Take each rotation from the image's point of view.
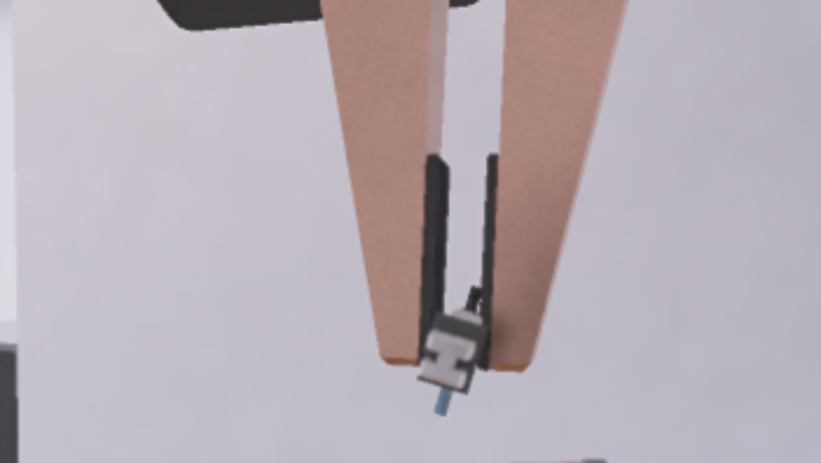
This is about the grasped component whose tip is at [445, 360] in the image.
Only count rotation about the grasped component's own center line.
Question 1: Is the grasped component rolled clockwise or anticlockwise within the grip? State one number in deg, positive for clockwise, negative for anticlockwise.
+14

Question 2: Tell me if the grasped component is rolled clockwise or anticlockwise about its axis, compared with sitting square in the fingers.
Clockwise
